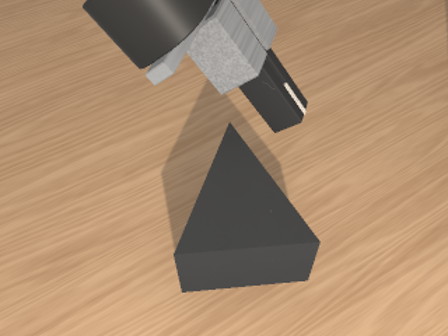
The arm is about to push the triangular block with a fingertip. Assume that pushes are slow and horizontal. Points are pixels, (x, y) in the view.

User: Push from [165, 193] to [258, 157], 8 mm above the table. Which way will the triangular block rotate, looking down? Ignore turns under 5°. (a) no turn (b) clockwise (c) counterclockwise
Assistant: b
